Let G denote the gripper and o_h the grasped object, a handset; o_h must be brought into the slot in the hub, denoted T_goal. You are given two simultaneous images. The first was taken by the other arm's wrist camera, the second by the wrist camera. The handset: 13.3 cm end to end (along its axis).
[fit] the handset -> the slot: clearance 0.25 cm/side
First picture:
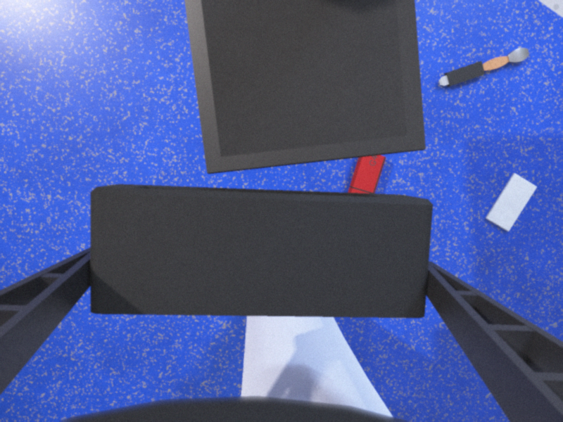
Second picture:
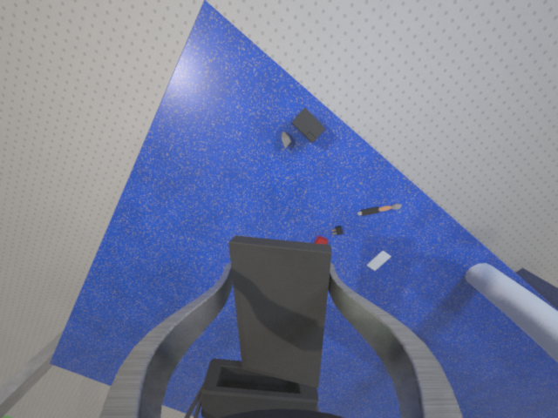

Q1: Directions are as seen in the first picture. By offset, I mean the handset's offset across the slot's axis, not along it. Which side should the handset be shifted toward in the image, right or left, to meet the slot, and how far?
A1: Left, 17.0 mm
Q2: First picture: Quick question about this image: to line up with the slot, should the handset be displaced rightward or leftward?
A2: It should be displaced leftward.
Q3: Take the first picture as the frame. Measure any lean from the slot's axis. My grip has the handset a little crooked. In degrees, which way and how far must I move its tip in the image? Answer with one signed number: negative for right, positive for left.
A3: 9°
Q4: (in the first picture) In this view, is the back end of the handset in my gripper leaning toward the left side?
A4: Yes
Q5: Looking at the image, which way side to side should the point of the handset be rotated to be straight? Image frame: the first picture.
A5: Left
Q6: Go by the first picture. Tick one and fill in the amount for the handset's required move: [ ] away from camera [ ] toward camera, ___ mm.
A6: Toward camera, 3.1 mm
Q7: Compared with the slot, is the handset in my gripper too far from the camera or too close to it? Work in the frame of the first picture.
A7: It's too far from the camera.
